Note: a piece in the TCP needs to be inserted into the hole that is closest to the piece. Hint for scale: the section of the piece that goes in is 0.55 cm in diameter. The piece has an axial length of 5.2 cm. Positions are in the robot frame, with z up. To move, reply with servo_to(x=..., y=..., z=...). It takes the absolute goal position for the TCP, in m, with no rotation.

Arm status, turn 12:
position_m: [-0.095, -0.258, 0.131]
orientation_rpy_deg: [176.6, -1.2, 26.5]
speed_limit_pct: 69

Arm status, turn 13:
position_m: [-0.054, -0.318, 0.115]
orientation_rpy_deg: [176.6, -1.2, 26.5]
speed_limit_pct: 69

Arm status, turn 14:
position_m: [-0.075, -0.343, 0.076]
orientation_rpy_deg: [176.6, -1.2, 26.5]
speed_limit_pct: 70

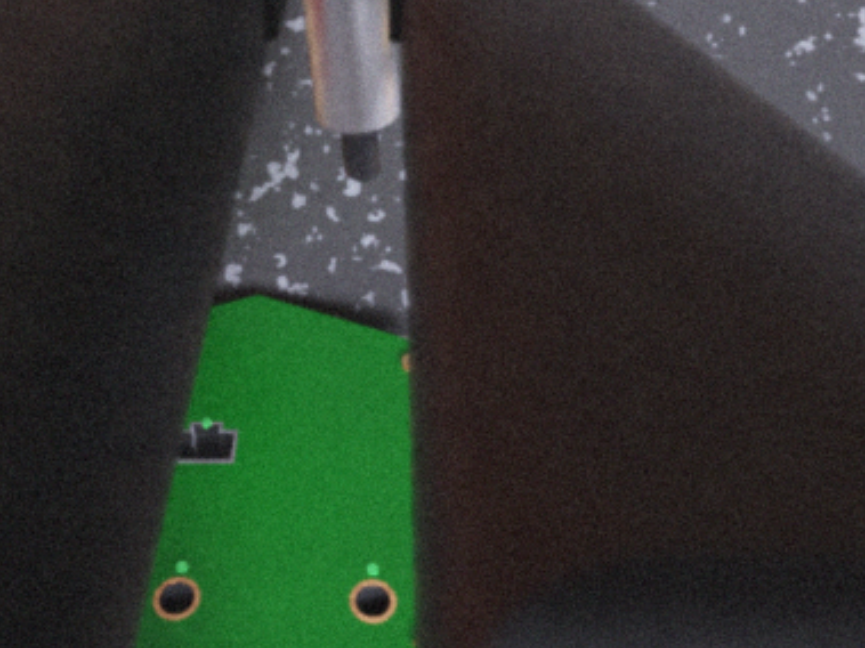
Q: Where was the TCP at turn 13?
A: [-0.054, -0.318, 0.115]
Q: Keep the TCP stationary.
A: servo_to(x=-0.075, y=-0.343, z=0.076)
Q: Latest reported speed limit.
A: 70%
